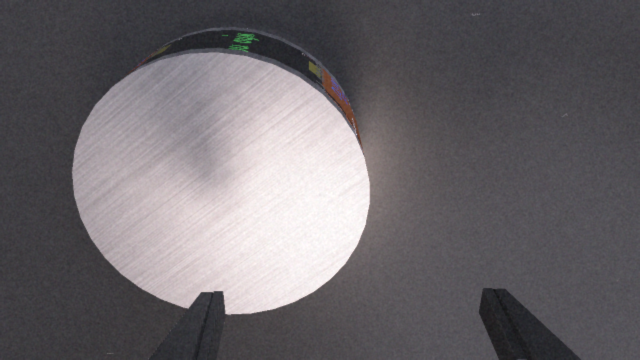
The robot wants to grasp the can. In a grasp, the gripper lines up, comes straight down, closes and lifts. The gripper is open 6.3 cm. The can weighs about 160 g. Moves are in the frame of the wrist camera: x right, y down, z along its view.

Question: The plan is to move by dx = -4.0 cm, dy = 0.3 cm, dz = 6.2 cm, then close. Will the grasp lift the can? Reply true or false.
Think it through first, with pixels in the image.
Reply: Open fingertips: [147, 269] and [320, 268]
Their height above the table: 1.1 cm
Way in: clear.
The fingers overlap it by 2.4 cm from their tips.
They meet a corner or a slope.
That's too steep for friction to hold.
Answer: false
